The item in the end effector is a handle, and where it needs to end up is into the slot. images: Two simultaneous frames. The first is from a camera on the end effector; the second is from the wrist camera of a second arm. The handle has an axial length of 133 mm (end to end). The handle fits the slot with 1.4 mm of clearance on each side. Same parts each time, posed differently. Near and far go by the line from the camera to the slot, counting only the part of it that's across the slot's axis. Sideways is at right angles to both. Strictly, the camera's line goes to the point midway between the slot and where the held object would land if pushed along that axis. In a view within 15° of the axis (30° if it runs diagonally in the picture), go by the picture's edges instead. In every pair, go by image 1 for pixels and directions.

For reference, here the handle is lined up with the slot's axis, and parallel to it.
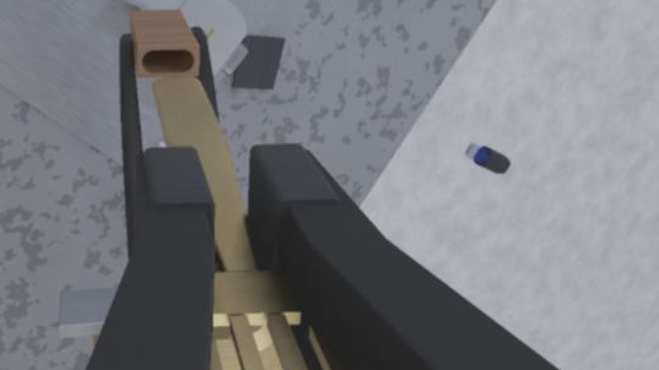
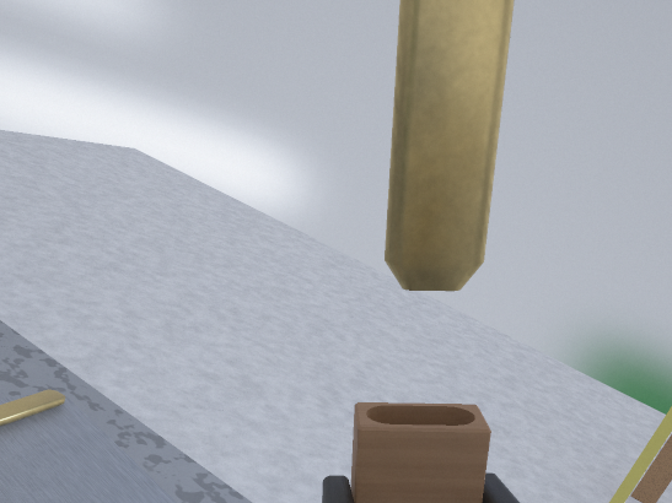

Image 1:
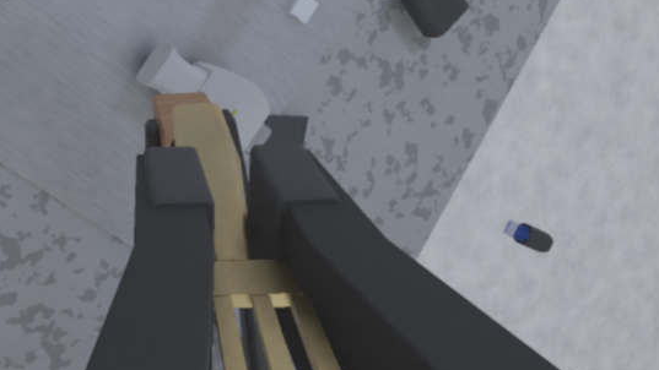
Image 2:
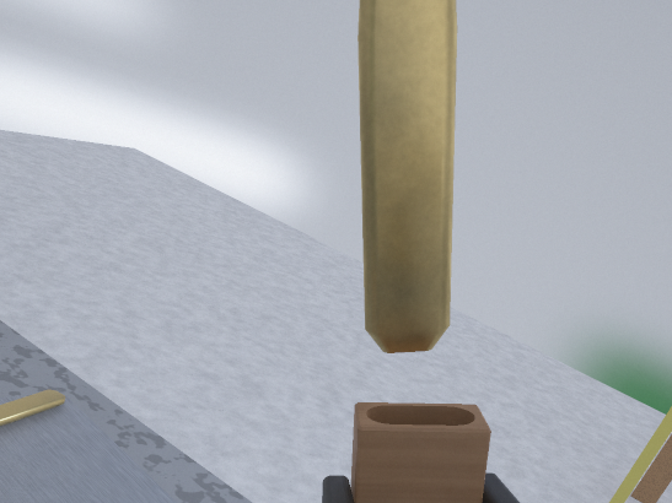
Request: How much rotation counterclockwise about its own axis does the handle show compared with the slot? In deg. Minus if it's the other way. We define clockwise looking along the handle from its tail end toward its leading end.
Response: 0.5
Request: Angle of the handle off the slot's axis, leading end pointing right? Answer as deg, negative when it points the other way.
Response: 4.2
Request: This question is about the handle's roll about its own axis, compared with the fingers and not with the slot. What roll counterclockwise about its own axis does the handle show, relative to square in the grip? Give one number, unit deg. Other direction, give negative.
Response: 2.6
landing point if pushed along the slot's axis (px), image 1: (192, 103)
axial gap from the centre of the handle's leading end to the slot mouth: 6.3 mm

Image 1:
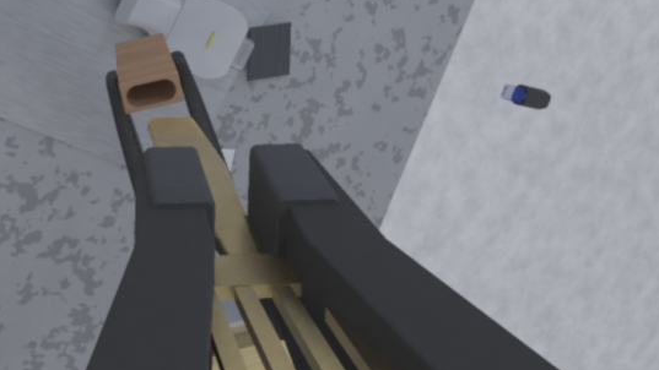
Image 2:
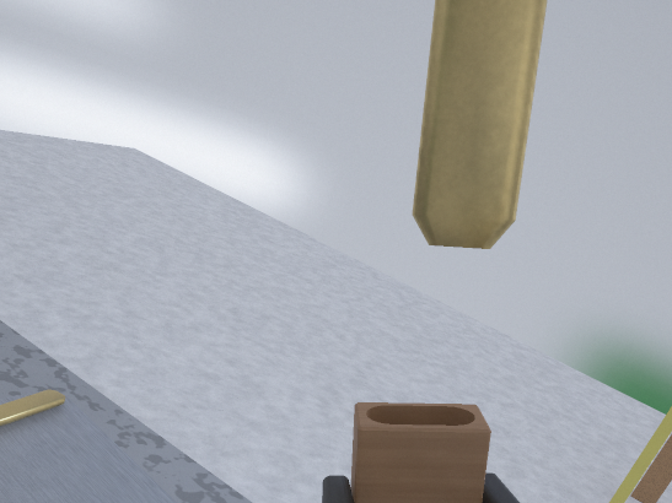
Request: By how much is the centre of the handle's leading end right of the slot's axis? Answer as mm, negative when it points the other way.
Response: 3.3
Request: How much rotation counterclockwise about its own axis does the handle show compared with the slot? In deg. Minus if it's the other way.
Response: -12.0
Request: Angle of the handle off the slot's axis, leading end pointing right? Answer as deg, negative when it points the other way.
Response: -3.3
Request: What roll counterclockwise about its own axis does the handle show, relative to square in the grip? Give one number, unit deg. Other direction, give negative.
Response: 0.1
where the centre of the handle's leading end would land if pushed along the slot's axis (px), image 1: (161, 92)
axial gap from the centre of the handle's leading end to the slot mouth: 25.9 mm

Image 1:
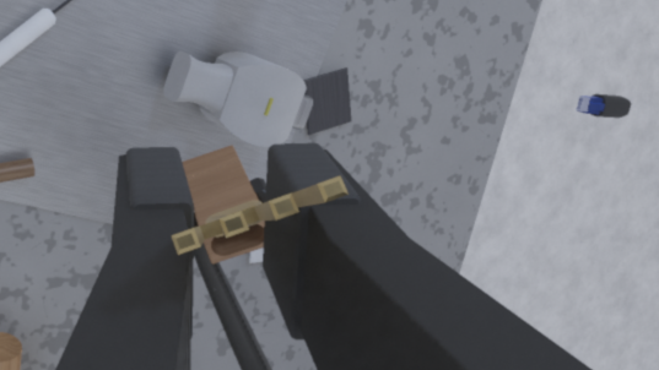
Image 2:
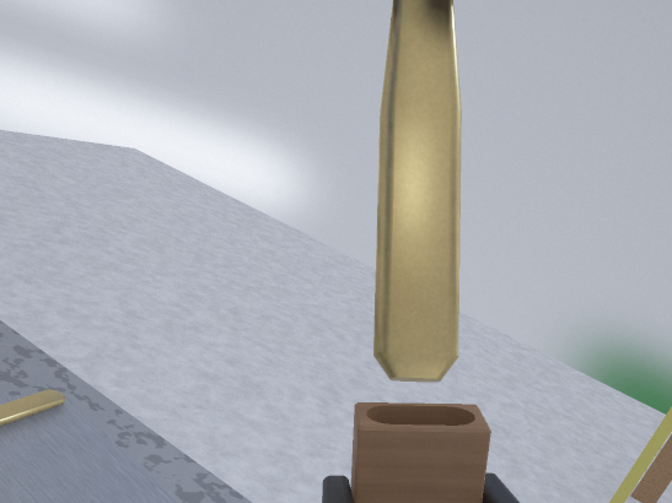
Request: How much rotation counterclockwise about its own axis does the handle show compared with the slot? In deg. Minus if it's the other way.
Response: 1.0
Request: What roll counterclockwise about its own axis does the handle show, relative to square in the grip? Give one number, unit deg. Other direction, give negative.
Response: 17.5
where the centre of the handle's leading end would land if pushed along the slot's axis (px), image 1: (229, 214)
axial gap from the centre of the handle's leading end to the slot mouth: 2.6 mm

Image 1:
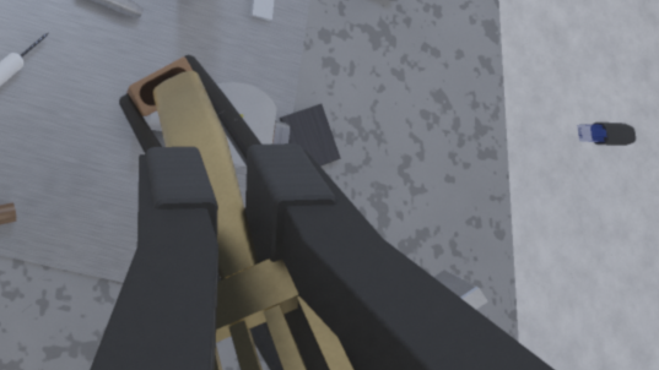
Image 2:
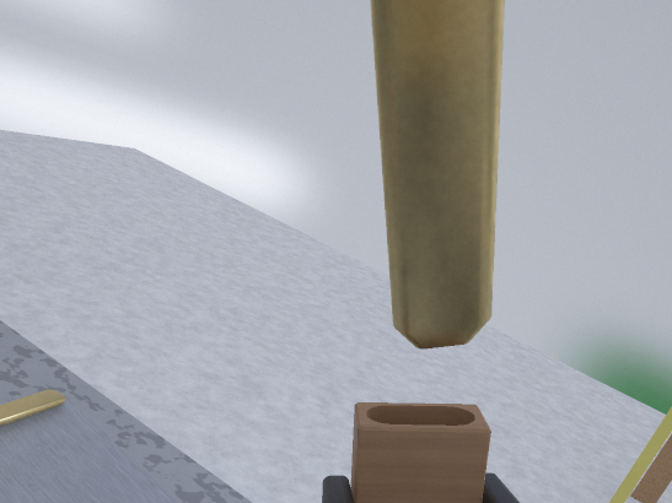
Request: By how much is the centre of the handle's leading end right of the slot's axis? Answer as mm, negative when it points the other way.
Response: 2.0
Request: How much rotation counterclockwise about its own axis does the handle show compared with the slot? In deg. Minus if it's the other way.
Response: -0.8
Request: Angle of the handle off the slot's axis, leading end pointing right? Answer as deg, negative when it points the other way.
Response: -1.6
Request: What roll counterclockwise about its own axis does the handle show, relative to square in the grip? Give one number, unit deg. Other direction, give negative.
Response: 26.0
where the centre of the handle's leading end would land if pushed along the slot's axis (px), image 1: (171, 83)
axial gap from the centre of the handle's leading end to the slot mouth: 12.1 mm
